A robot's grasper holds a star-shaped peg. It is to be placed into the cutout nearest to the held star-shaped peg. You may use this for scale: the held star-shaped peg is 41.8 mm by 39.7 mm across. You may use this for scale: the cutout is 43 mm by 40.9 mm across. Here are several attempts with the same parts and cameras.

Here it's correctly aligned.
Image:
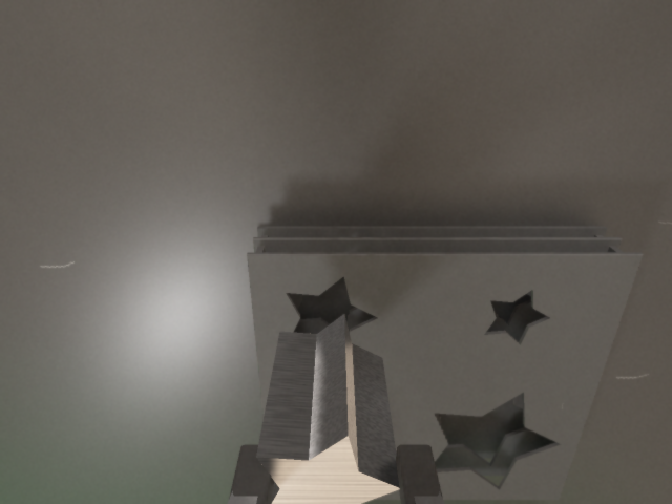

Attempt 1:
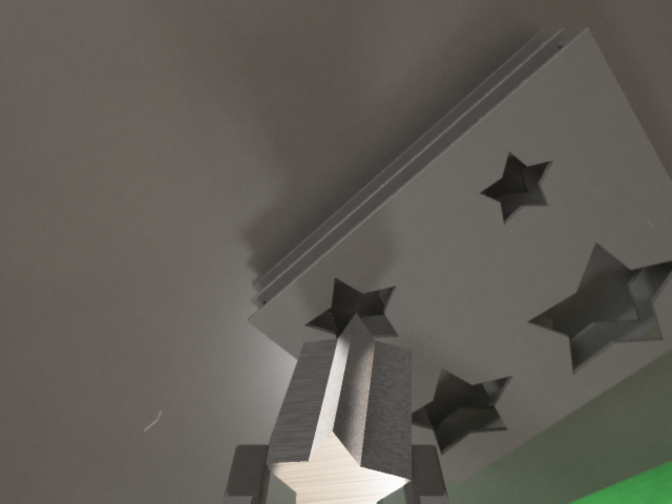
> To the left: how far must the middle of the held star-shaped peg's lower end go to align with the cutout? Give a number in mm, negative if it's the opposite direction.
-3.3

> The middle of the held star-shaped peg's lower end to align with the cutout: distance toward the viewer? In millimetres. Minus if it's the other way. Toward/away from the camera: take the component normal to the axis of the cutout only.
4.4

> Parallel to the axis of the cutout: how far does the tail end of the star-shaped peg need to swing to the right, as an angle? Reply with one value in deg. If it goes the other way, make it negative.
14

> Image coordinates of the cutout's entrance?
(356, 317)

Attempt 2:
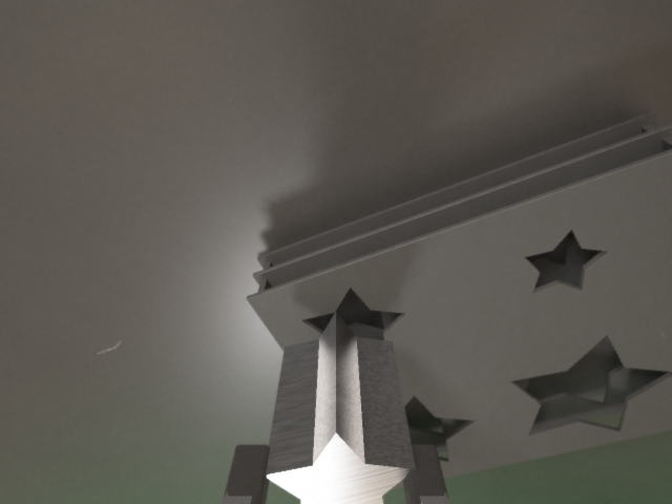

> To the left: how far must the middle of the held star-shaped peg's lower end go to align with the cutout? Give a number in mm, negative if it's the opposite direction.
-6.3

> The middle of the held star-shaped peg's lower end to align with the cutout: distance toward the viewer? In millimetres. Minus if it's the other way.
1.8

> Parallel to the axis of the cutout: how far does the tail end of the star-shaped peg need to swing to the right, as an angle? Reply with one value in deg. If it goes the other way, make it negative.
-1

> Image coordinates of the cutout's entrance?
(354, 329)

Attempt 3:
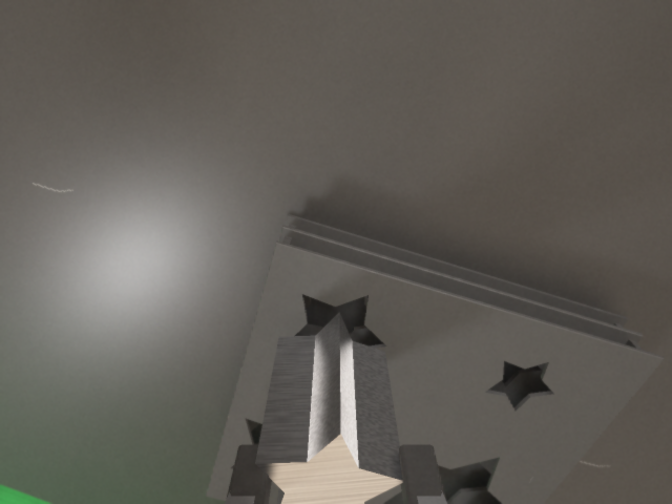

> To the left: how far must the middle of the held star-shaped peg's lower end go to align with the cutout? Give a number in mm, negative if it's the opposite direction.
-1.5

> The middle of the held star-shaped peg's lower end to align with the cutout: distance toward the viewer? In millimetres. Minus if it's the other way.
3.4

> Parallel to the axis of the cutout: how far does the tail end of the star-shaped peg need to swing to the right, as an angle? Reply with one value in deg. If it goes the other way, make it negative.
-3

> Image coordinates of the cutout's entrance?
(335, 331)

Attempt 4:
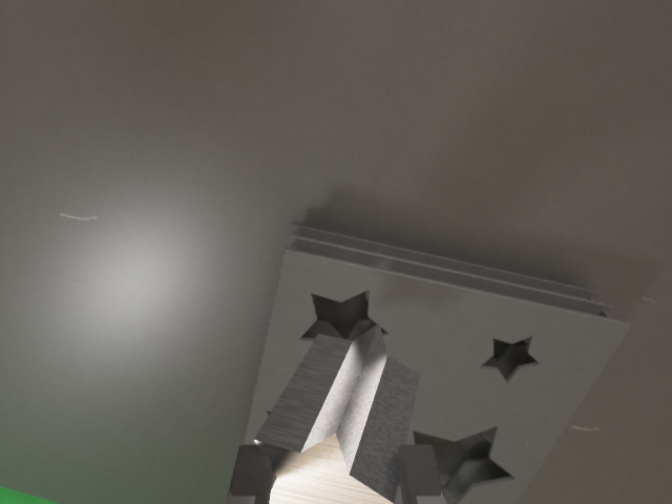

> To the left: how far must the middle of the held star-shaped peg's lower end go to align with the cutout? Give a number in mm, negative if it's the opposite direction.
7.7

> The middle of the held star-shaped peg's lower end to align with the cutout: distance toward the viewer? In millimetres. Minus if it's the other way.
-4.4

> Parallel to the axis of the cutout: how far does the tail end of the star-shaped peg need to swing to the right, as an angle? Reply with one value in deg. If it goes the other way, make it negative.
17

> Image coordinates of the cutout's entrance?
(342, 324)
